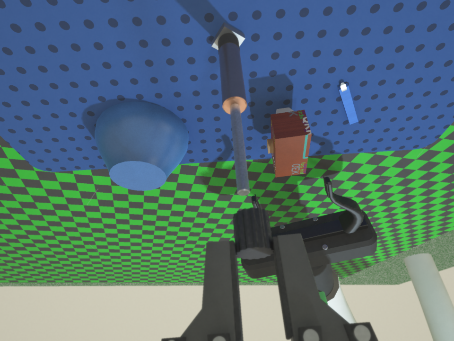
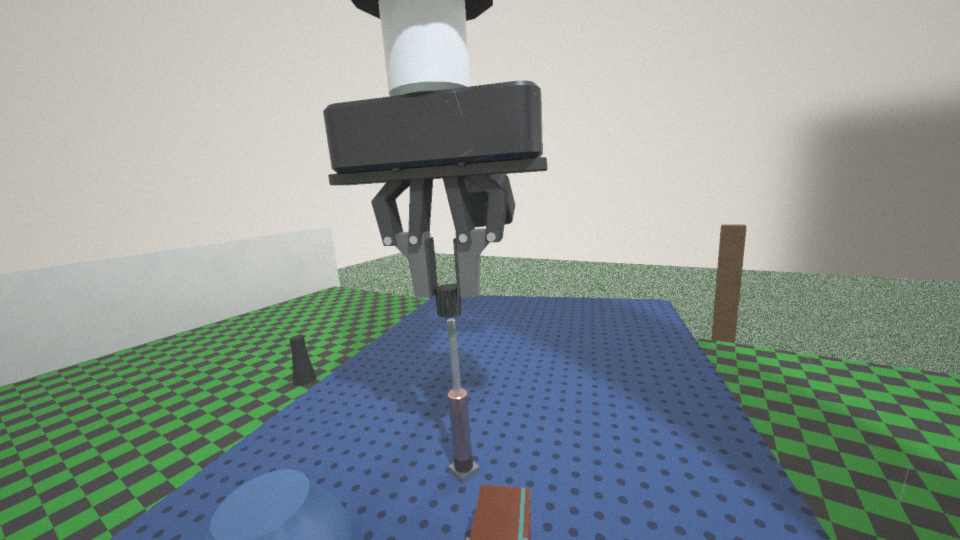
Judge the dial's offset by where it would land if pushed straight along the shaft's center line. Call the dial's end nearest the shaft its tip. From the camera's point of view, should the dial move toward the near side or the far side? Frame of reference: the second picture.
Toward the far side.
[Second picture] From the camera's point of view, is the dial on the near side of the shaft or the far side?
The near side.
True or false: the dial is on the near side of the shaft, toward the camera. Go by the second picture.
True
